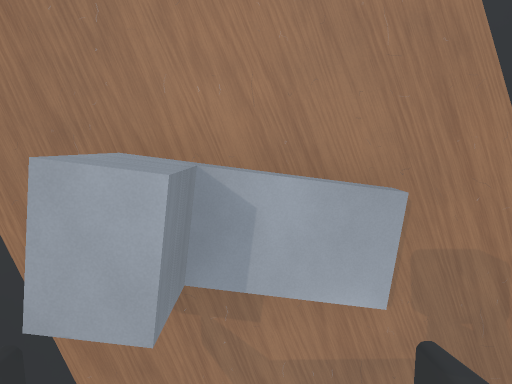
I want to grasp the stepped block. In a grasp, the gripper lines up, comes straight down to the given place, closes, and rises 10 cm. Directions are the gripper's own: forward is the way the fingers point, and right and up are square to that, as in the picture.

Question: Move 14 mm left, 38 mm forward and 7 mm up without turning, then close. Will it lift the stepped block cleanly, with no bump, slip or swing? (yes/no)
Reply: yes
